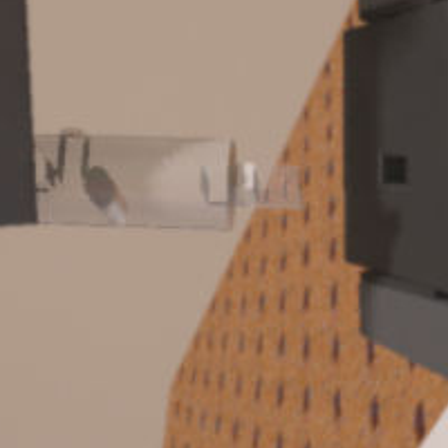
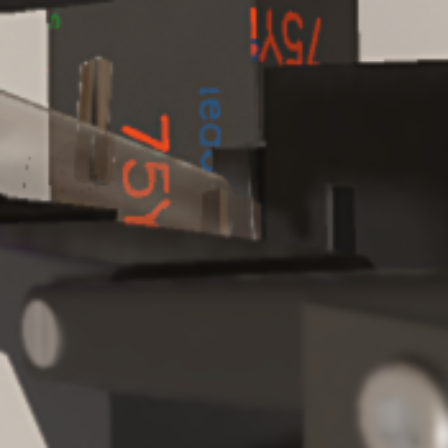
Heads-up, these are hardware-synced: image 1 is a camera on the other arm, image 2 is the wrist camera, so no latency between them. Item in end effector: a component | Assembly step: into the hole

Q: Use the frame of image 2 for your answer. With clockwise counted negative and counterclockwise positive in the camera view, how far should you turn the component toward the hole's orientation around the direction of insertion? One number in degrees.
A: -17°
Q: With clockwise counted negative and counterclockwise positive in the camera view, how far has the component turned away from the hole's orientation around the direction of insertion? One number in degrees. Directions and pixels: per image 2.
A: +17°
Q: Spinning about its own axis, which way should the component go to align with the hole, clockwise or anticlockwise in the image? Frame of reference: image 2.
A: It should go clockwise.
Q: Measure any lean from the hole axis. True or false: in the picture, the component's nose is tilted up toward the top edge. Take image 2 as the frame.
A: False
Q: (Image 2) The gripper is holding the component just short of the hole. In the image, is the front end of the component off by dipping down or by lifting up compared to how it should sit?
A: down
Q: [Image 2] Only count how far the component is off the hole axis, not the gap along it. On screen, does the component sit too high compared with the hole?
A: No
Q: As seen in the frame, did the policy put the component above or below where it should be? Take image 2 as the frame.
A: Below
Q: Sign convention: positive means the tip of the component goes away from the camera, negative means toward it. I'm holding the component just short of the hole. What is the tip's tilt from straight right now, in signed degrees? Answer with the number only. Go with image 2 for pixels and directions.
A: 4
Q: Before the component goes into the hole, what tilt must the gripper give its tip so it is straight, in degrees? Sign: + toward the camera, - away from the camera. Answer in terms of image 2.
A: +4°
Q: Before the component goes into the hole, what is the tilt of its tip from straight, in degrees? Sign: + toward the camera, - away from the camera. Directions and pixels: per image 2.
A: -4°
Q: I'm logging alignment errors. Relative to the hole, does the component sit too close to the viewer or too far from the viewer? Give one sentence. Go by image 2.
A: It sits too far from the viewer.
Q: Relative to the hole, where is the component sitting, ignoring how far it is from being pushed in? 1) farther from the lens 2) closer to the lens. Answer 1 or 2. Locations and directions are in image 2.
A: 1
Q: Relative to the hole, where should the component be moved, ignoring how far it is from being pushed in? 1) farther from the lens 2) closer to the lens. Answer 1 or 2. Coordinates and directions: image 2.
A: 2
